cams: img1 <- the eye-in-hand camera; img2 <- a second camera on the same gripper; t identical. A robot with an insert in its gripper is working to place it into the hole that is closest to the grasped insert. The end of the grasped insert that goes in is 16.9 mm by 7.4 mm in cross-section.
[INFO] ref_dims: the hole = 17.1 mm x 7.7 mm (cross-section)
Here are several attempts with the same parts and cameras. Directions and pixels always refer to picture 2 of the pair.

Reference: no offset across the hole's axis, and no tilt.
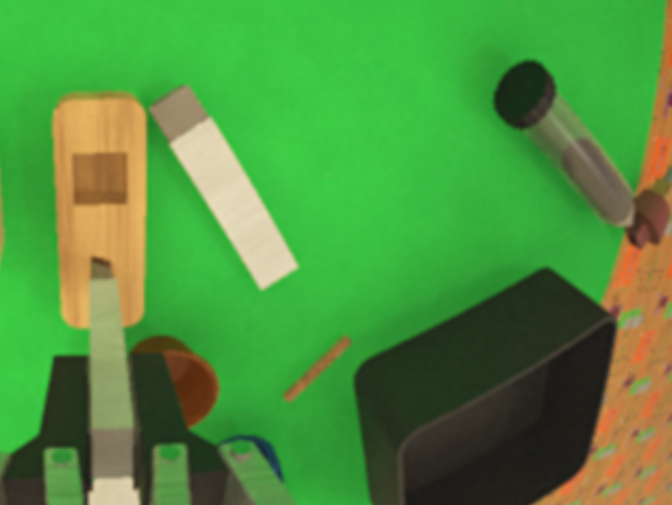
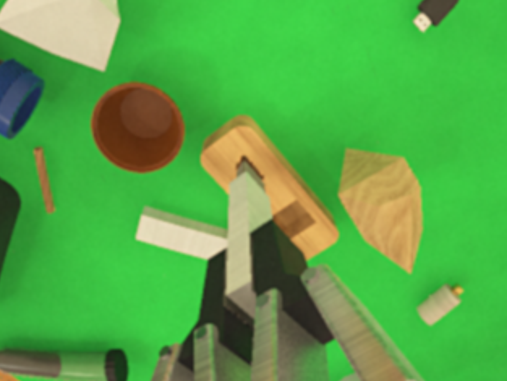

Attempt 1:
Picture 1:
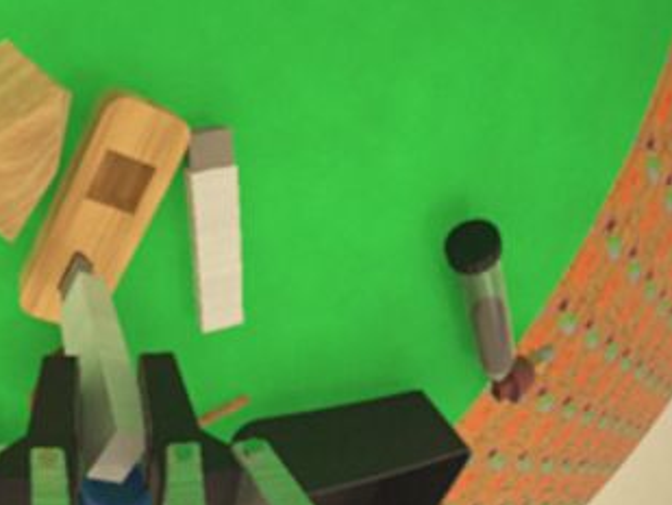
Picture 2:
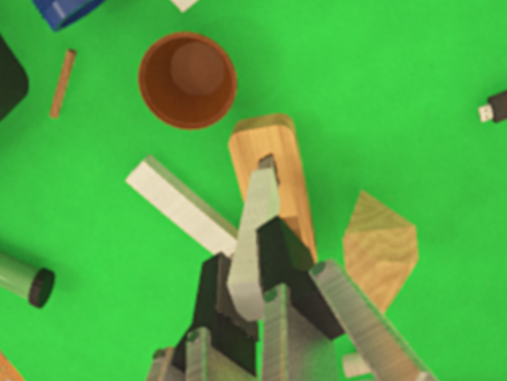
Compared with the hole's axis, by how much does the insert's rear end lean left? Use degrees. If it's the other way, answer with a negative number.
0

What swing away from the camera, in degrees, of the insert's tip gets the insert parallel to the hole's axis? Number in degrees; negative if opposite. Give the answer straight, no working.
0

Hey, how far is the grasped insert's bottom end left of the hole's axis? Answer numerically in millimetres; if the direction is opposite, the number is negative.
0.0

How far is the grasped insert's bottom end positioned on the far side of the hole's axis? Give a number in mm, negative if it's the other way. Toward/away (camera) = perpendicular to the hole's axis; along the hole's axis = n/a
0.0

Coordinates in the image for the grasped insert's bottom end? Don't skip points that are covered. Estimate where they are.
(268, 171)

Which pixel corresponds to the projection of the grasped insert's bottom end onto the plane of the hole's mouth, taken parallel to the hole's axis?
(268, 170)

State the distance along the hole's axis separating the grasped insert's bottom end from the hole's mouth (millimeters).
0.6 mm
